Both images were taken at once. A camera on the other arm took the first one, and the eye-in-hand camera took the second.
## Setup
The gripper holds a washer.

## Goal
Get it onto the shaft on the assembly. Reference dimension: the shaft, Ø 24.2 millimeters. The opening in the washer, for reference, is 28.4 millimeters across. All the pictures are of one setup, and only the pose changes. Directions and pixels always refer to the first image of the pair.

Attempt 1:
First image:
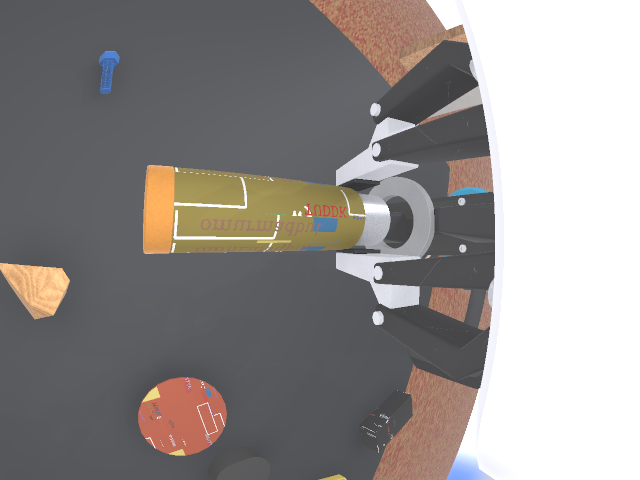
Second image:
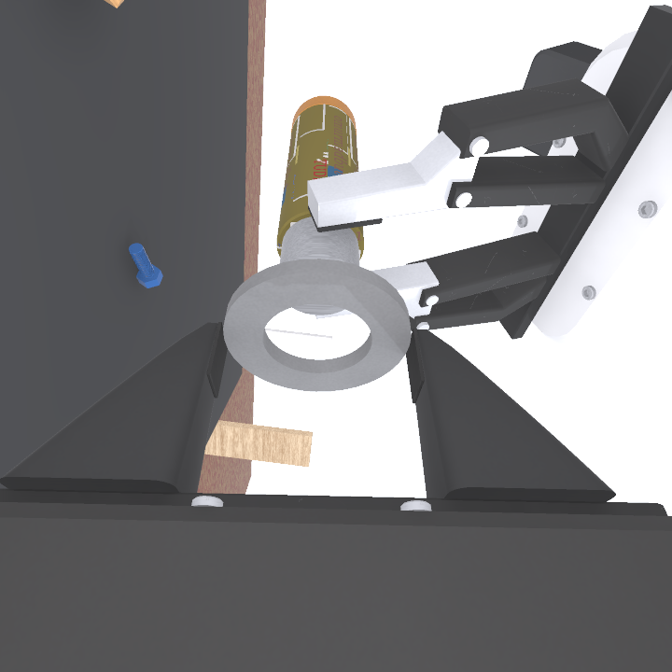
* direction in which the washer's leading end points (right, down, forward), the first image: [-0.81, 0.00, -0.59]

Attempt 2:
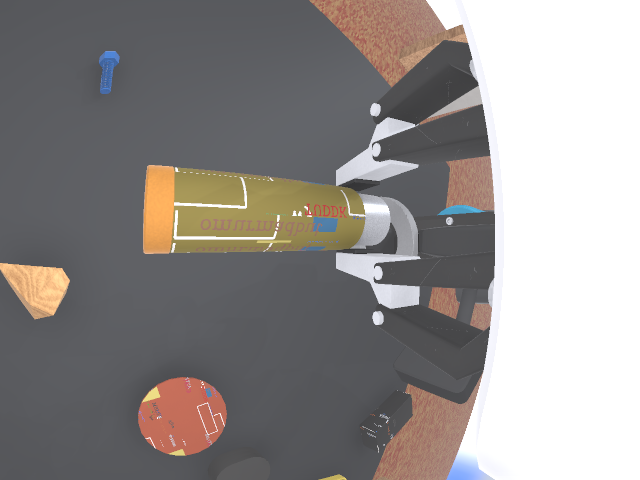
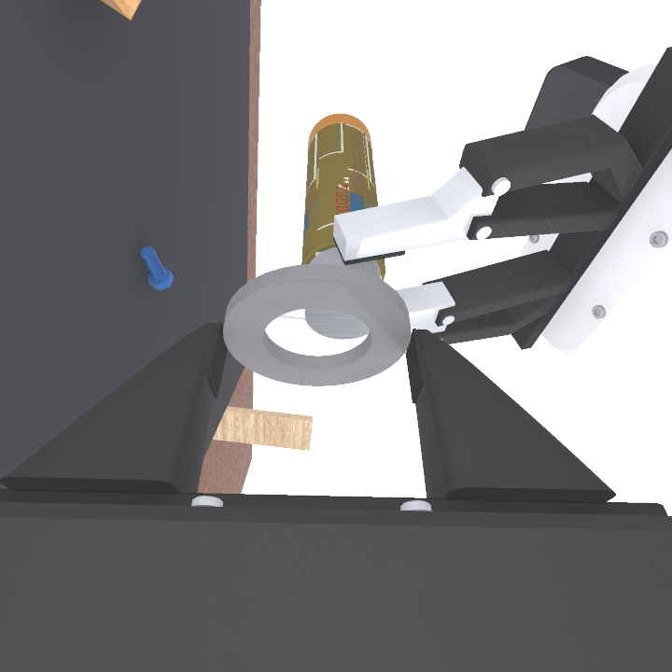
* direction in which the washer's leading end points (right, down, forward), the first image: [-0.81, 0.04, -0.58]

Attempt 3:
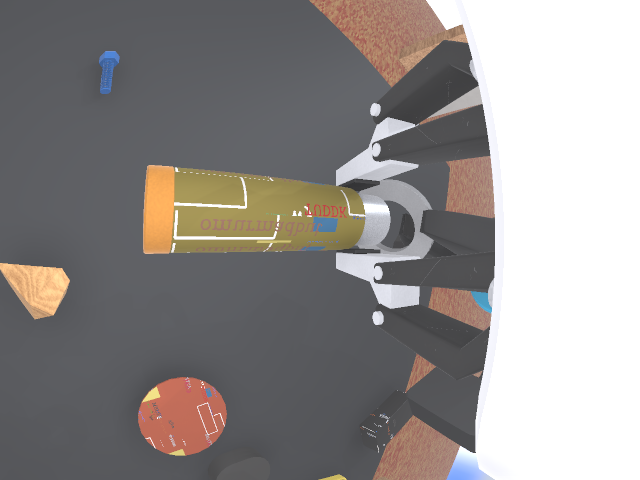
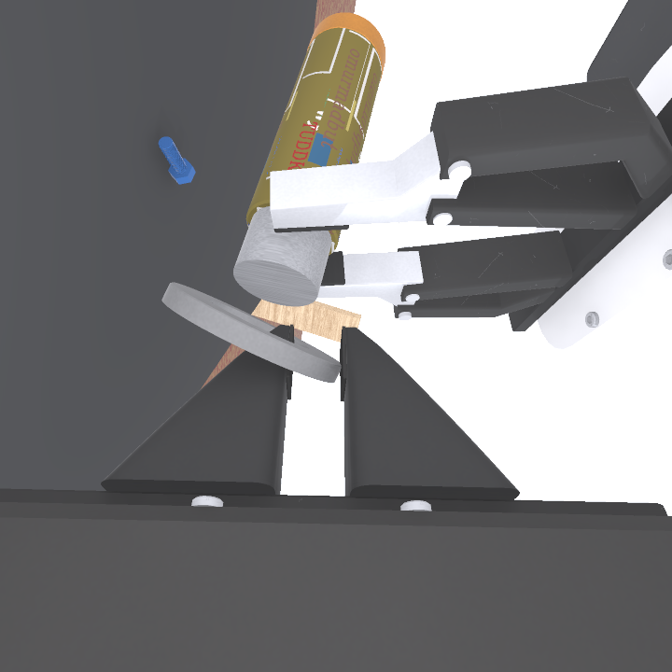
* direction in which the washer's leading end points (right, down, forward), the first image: [-0.58, 0.36, -0.74]
